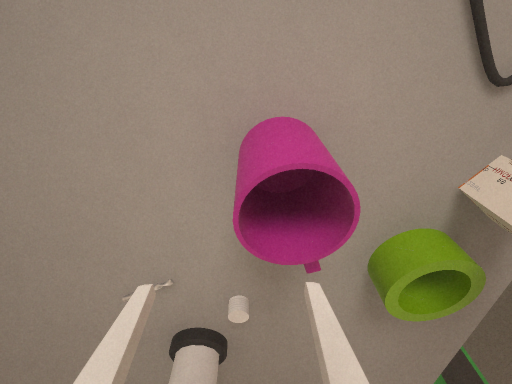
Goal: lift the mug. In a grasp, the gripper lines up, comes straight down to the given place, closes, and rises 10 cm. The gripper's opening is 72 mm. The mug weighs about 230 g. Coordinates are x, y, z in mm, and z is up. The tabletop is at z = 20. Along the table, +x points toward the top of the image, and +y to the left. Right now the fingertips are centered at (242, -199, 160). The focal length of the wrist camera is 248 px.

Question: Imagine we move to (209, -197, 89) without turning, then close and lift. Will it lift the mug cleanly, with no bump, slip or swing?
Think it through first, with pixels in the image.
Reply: Open fingertips: (189, 239) and (280, 238)
Their height above the table: 69 mm
Way in: a finger hits the mug at (285, 261).
Answer: No.

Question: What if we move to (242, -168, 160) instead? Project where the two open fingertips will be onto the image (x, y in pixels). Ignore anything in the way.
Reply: (87, 290) and (239, 288)

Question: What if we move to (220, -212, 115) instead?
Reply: (202, 252) and (308, 251)
